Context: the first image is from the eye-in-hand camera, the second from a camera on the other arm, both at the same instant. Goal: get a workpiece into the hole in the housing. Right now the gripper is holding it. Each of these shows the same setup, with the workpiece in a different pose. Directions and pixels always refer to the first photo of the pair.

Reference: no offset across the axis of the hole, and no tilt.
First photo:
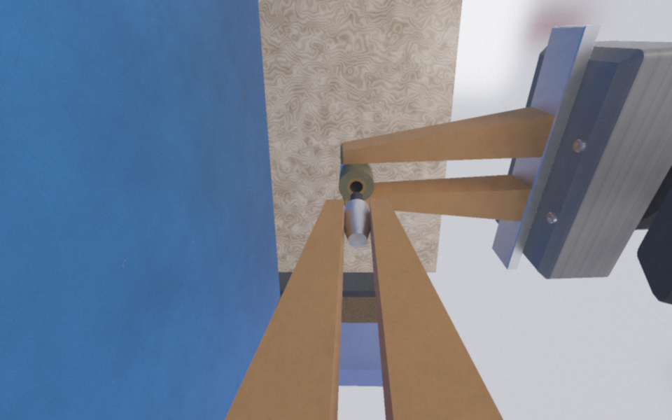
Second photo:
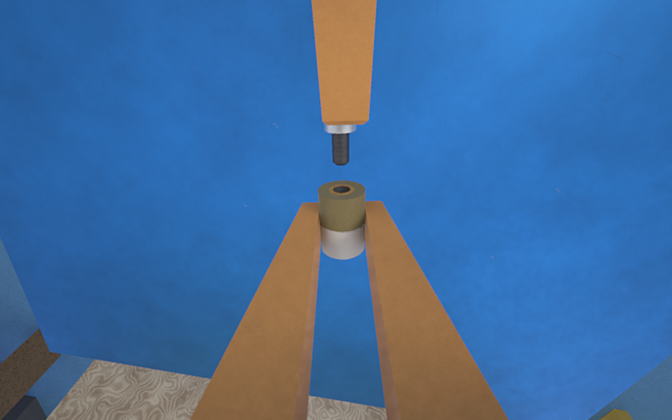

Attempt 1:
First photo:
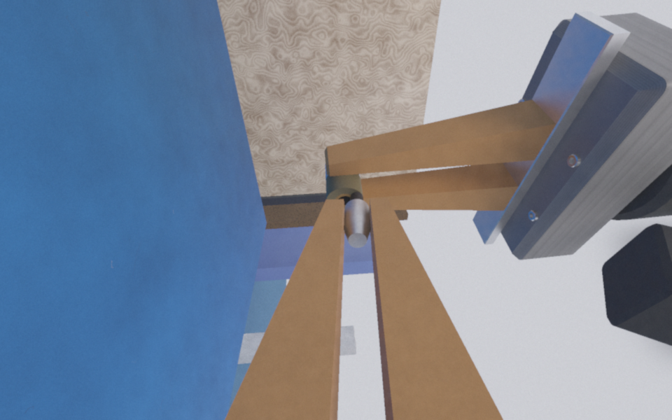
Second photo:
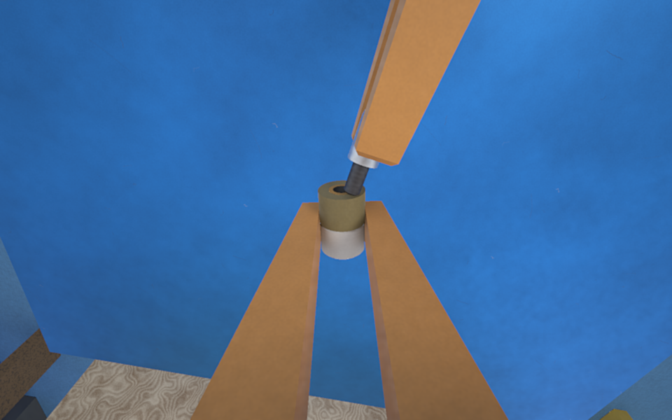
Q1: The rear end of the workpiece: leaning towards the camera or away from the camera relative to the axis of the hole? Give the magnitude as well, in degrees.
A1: Towards, 20°
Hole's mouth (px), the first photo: (344, 200)

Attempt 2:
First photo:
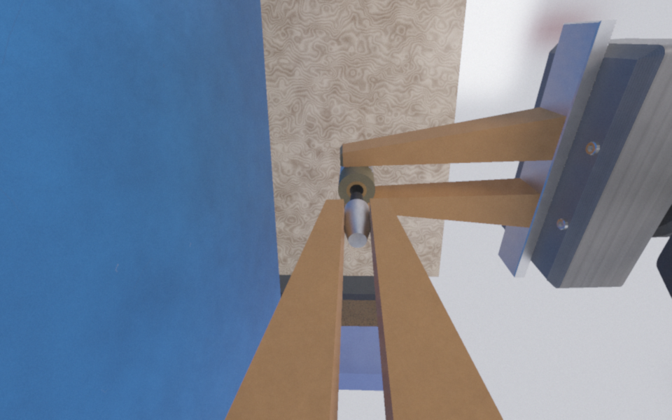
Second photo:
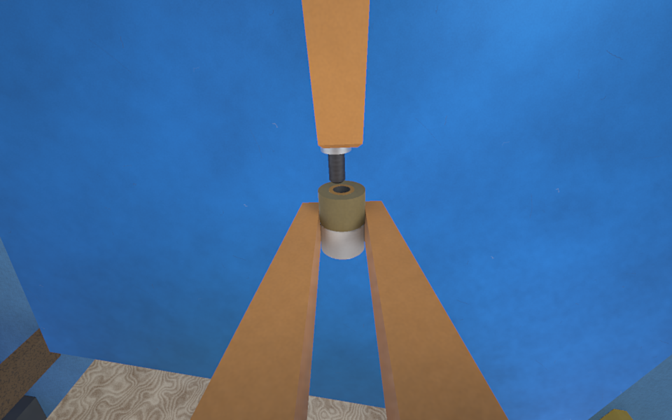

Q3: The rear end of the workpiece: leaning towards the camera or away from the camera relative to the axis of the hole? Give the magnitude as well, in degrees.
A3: 0°
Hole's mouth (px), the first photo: (356, 190)

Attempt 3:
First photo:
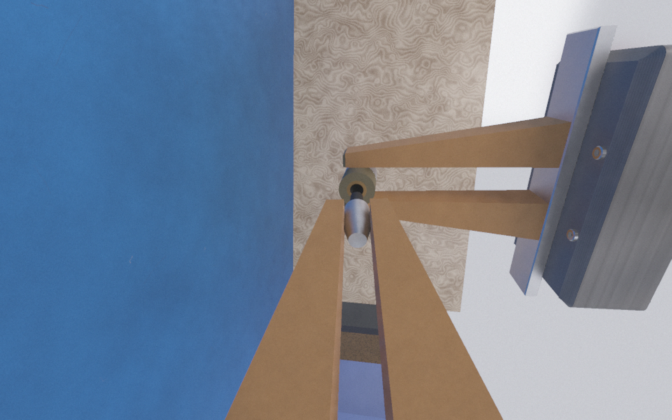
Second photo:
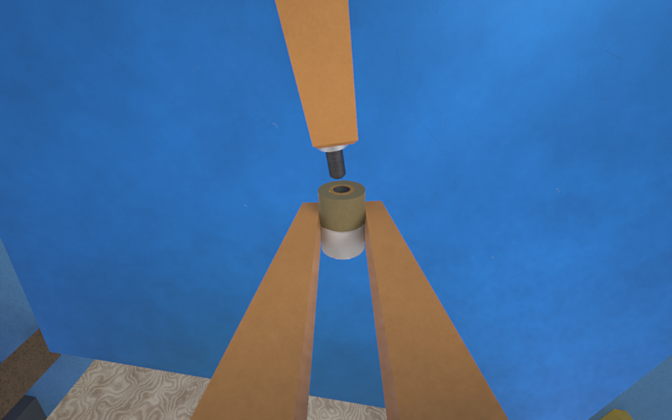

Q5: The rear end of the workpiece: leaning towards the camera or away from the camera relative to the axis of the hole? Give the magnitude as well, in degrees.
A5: Away, 5°
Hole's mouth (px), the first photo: (356, 190)
